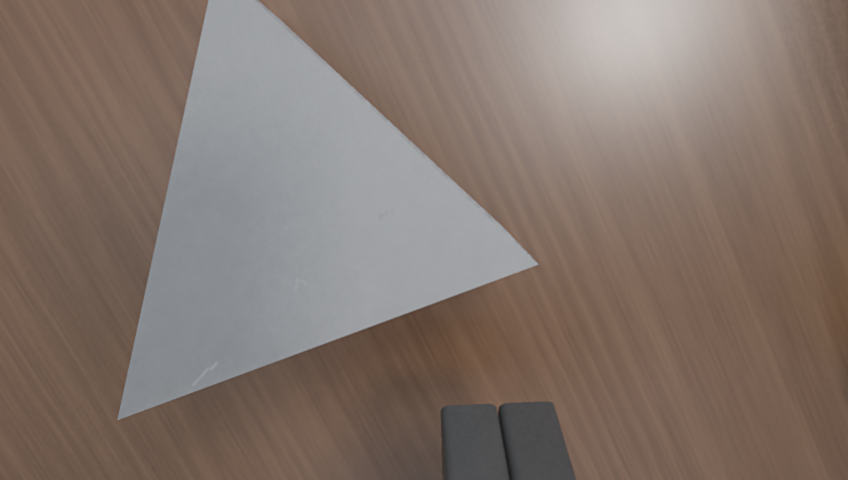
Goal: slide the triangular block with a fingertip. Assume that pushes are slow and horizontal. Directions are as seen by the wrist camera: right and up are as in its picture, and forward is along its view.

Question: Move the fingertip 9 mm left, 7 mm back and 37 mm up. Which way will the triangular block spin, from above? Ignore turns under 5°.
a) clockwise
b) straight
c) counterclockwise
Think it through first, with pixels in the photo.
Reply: The push goes from (495, 451) to (437, 204).
In the photo, it goes mostly up.
The center of mass is at (312, 210). Projected to the push's height, it's at (302, 218).
The push's line passes right of the center of mass.
Pushing up, right of the center of mass, turns it counterclockwise.
Answer: c

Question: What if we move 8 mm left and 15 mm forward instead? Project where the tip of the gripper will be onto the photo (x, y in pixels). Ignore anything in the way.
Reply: (441, 421)

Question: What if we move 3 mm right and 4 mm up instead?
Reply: (515, 426)
